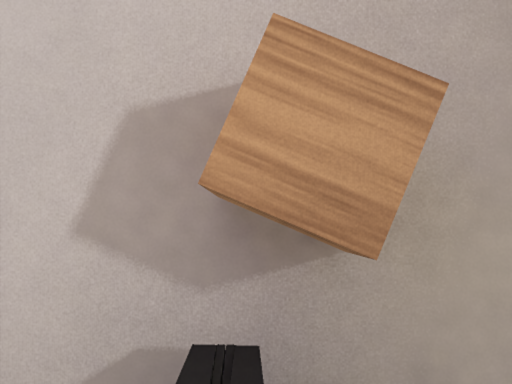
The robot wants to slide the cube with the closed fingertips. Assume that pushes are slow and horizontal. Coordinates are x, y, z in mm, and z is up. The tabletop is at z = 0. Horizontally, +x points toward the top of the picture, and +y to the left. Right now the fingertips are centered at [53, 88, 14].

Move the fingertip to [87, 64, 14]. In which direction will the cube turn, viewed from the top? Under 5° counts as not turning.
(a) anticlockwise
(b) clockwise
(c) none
a
